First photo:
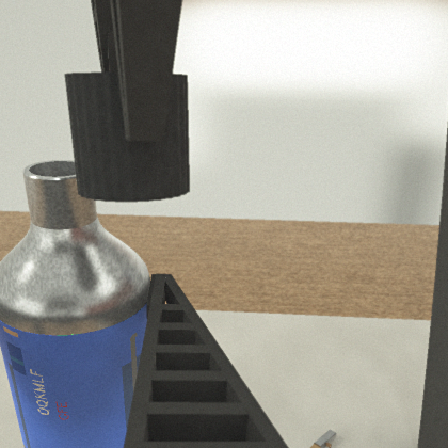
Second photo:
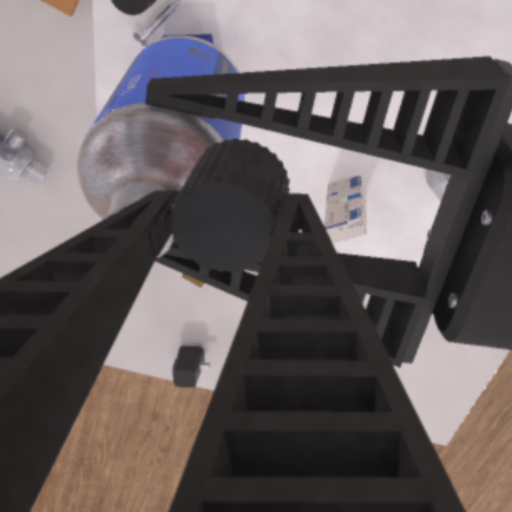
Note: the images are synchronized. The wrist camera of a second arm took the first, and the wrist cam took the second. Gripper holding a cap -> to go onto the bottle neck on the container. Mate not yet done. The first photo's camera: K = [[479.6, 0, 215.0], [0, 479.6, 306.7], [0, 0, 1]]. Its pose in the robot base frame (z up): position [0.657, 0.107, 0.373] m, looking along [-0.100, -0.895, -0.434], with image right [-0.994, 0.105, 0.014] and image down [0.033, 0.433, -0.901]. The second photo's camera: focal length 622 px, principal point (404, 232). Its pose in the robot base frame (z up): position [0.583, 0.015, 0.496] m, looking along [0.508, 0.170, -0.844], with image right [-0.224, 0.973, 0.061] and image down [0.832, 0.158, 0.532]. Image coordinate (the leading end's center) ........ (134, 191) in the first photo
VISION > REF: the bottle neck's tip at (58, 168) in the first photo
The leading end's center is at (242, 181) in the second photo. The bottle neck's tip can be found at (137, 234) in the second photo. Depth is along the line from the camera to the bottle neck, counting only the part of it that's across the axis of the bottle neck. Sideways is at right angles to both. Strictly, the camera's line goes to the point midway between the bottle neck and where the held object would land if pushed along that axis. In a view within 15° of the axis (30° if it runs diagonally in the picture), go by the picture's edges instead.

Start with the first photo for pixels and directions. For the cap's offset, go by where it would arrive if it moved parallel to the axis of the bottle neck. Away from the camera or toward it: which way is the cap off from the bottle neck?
toward
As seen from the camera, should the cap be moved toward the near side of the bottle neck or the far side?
far
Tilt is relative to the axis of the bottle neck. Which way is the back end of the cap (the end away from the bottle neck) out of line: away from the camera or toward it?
Away from the camera
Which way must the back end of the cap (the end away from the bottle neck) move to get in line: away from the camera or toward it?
Toward it
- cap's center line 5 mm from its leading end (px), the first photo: (133, 167)
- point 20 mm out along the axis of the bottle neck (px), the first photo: (47, 85)
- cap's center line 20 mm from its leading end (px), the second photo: (226, 221)
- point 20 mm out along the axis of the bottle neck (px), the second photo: (122, 278)
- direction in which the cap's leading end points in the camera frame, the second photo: [-0.03, -0.53, 0.85]
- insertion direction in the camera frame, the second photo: [-0.17, -0.53, 0.83]
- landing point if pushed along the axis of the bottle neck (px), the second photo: (243, 177)
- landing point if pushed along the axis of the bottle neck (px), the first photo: (135, 202)
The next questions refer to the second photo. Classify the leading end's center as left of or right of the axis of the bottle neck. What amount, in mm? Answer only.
right, 22.4 mm
